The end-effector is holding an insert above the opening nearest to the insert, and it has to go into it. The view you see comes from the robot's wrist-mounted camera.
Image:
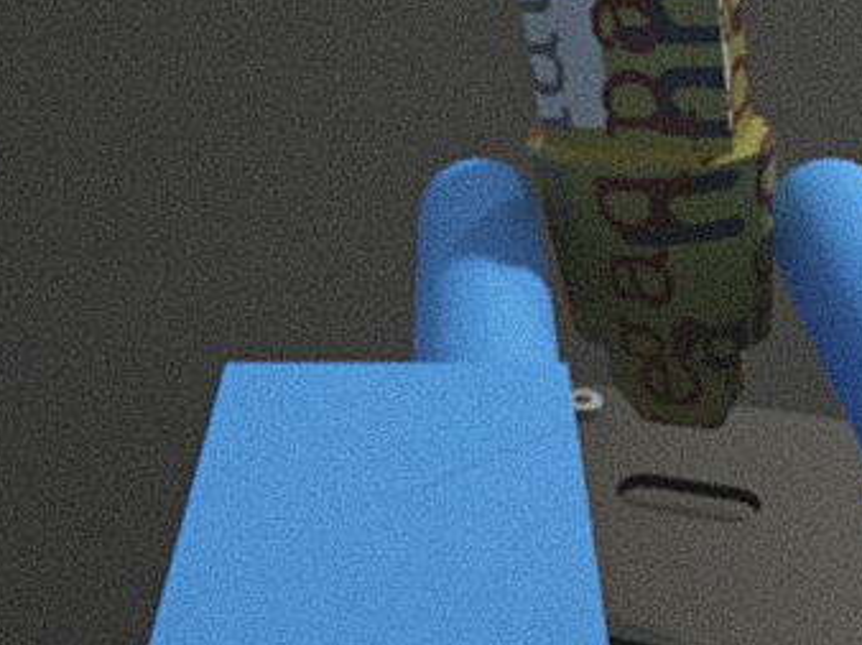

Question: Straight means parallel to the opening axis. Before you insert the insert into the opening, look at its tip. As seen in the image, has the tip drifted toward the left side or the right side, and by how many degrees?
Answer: The right side, 7 degrees
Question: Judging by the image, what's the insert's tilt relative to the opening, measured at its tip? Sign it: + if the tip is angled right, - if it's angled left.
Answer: 7°
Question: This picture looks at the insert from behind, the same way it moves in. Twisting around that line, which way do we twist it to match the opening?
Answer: Counterclockwise.
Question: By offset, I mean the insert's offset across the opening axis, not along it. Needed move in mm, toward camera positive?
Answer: -7 mm
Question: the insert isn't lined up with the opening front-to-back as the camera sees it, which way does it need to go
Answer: back, away from the camera
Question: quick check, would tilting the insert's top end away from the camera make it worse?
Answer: no
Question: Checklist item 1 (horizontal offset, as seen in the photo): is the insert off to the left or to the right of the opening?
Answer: Left
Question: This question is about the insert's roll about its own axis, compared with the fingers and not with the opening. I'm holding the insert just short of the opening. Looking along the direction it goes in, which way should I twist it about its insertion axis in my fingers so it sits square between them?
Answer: Counterclockwise
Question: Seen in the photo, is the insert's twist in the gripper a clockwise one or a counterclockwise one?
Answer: It's a clockwise twist.
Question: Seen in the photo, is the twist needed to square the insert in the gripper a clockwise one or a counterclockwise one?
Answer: It's a counterclockwise twist.
